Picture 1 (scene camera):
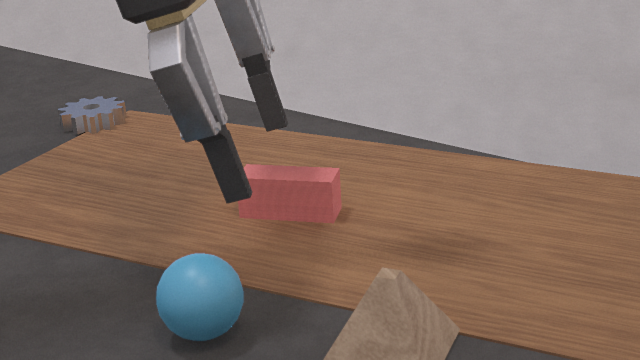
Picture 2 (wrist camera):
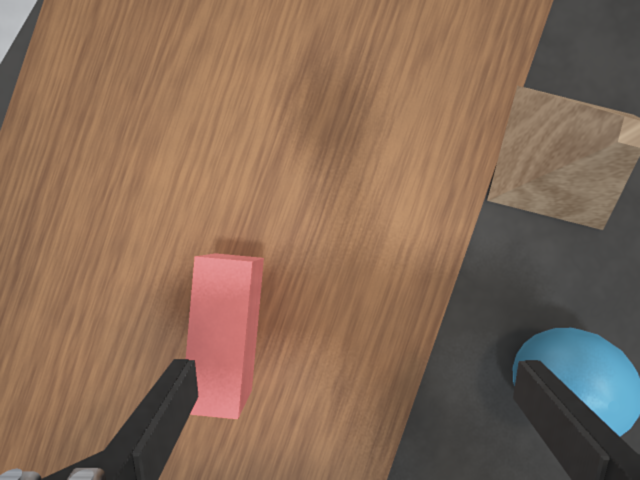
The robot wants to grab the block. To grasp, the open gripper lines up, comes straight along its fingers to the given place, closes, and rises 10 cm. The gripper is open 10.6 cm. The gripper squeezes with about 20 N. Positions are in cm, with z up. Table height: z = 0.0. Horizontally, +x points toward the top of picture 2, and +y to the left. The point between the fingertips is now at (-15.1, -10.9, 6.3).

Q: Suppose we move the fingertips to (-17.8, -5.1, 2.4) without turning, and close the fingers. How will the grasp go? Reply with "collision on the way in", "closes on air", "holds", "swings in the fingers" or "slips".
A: holds

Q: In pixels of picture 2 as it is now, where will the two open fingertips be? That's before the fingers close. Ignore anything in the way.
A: (96, 406) and (336, 407)

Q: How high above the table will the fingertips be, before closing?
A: 2.4 cm
